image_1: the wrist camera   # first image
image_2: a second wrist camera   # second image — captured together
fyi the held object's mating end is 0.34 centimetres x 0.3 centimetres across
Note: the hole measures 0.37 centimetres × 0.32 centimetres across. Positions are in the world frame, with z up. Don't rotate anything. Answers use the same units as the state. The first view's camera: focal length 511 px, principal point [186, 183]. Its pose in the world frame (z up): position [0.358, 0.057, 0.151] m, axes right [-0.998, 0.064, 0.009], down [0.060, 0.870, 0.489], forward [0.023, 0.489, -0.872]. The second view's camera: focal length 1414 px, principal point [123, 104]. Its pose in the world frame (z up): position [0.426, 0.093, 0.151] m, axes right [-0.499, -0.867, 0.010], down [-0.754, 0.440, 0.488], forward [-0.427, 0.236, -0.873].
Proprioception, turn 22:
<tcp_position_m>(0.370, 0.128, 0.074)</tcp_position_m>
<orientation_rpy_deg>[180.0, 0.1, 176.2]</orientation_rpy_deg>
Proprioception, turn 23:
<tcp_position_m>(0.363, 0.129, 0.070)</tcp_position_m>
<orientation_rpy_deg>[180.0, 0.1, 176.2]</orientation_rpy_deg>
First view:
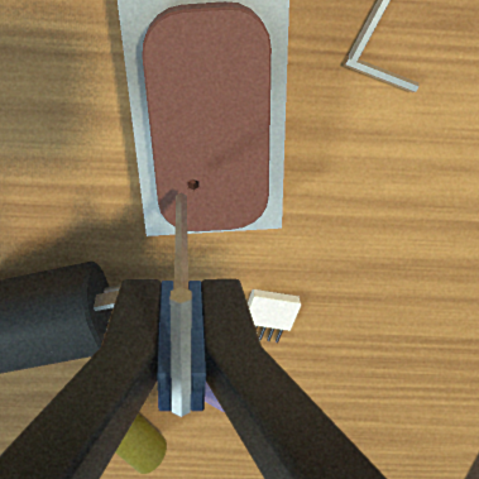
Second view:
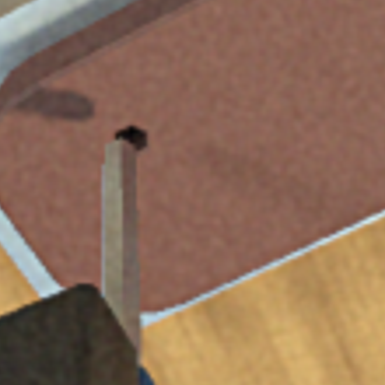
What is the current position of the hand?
(0.363, 0.129, 0.070)
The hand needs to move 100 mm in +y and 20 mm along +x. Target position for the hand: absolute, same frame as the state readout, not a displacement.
(0.383, 0.229, 0.070)
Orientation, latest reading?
[180.0, 0.1, 176.2]
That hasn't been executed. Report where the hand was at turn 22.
(0.370, 0.128, 0.074)
